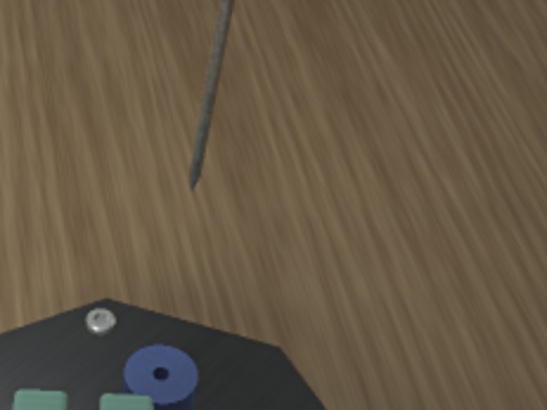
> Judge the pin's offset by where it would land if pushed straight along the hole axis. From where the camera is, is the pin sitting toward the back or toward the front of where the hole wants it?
back

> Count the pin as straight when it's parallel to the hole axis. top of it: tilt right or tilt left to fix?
left

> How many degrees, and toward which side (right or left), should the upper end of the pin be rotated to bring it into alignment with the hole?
2° to the left

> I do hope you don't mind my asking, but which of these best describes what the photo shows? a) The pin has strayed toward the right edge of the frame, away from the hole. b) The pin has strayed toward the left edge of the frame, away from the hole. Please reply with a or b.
a

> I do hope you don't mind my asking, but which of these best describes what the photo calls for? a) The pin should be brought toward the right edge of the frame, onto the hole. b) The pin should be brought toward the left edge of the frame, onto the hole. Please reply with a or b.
b
